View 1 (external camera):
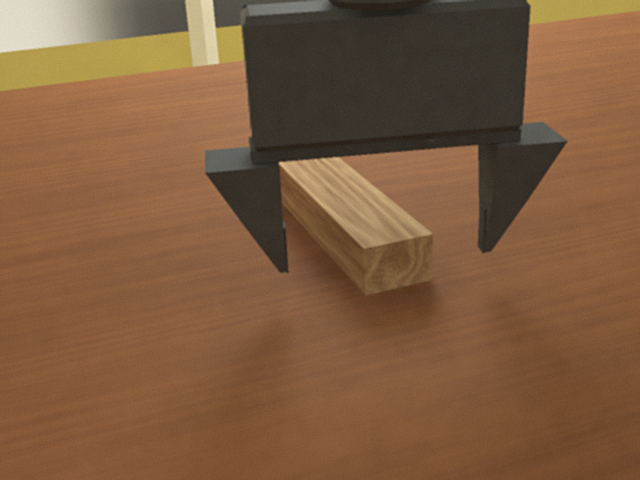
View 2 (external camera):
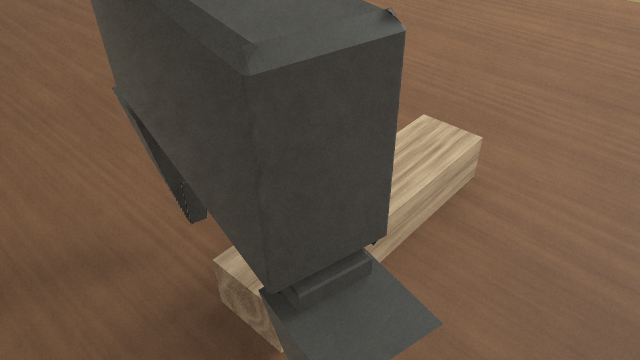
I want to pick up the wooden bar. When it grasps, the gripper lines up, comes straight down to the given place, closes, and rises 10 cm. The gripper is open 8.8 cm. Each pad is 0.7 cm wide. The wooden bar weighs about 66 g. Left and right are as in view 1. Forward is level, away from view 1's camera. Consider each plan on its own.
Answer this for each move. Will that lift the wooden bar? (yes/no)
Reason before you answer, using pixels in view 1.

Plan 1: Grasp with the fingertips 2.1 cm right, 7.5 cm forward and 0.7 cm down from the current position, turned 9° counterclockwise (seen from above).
Open fingertips: [336, 218] and [488, 193]
Their height above the table: 0.7 cm
Way in: a finger hits the wooden bar at [332, 187].
Answer: no

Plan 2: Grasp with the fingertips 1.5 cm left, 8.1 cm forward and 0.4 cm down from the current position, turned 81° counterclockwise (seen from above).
Open fingertips: [347, 233] and [346, 170]
Their height above the table: 1.0 cm
Way in: a finger hits the wooden bar at [339, 209].
Answer: no
